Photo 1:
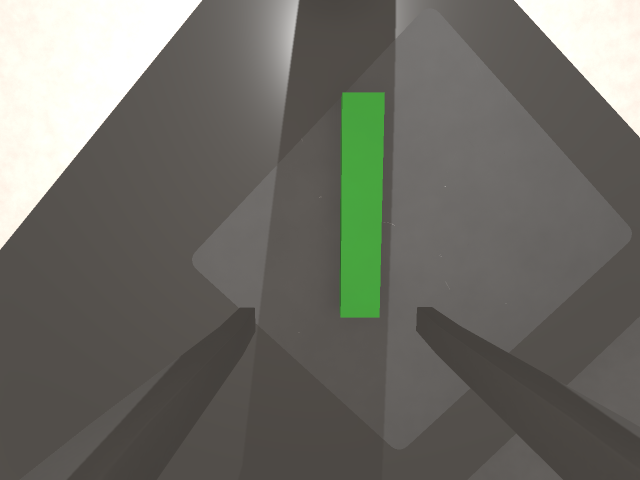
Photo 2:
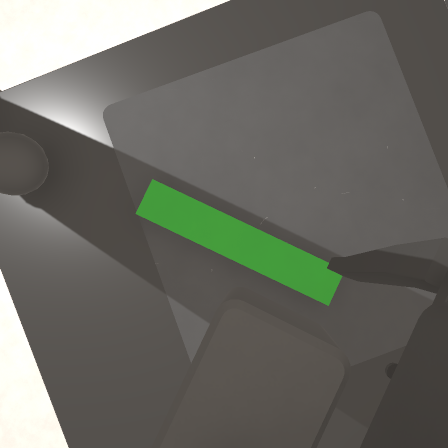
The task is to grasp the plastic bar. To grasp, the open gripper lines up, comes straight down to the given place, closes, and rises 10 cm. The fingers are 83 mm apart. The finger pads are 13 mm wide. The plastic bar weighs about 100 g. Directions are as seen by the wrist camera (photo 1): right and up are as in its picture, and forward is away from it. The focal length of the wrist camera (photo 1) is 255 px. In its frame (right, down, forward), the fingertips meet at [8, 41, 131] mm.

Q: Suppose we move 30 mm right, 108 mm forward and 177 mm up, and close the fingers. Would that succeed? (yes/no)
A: yes

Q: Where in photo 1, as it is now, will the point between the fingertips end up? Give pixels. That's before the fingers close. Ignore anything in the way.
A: [360, 94]
